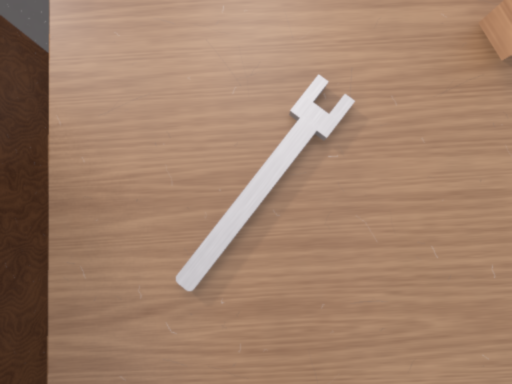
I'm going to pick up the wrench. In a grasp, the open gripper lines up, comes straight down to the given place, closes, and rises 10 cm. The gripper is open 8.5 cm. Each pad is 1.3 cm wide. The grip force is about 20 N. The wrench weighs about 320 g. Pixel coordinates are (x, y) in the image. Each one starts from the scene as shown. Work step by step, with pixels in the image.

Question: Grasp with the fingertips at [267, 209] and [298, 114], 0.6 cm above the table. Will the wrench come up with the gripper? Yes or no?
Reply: Way in: a finger hits the wrench at [291, 109].
Answer: No

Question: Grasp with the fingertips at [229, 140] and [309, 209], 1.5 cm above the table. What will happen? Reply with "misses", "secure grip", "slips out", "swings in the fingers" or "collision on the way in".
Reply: Way in: clear.
Between the pads: nothing. They close 0.5 cm short of it.
Answer: misses

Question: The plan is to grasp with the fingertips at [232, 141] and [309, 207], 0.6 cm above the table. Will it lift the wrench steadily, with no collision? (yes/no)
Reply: Way in: clear.
The fingers overlap it by 0.4 cm from their tips.
Width at the pads: 1.7 cm
Once gripped, the pads press on it head-on.
Weight: about 320 g
Center of mass: [268, 175], 0.2 cm horizontally from the middle of where it's gripped
The pads can hold that.
Answer: yes
